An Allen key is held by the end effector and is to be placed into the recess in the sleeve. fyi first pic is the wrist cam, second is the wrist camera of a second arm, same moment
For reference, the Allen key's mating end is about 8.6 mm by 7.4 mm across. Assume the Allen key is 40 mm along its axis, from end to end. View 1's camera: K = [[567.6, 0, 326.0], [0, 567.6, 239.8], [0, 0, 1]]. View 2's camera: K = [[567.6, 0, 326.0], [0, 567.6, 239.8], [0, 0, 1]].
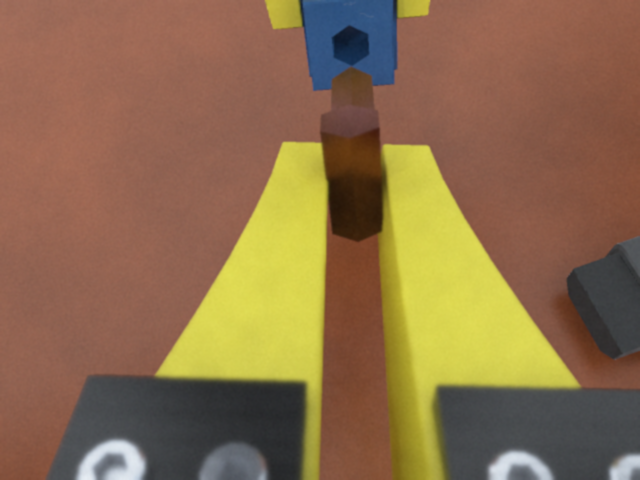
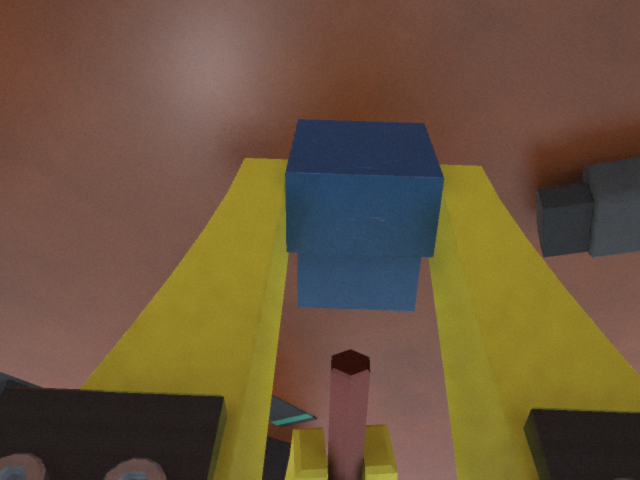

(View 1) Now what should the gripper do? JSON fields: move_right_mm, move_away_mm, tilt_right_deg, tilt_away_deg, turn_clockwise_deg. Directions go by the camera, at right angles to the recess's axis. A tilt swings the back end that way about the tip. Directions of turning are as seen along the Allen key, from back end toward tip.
{"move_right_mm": -0.1, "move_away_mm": 0.0, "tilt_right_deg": 0, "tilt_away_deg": 0, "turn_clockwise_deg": 0}
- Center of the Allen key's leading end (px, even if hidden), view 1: (352, 86)
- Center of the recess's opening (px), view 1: (350, 46)
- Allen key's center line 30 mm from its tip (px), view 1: (355, 176)
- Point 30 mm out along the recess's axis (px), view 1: (352, 113)
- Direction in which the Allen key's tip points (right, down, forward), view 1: [0.02, -0.65, 0.76]
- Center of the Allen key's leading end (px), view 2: (350, 361)
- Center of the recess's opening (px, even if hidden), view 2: (355, 276)
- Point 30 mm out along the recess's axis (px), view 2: (347, 401)
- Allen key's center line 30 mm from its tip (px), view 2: (344, 466)
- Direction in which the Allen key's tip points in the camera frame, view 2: [0.02, -0.86, -0.50]
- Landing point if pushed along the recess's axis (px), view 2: (355, 276)
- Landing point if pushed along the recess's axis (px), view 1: (351, 45)
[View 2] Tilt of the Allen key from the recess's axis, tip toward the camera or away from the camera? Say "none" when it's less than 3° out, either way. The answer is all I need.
none
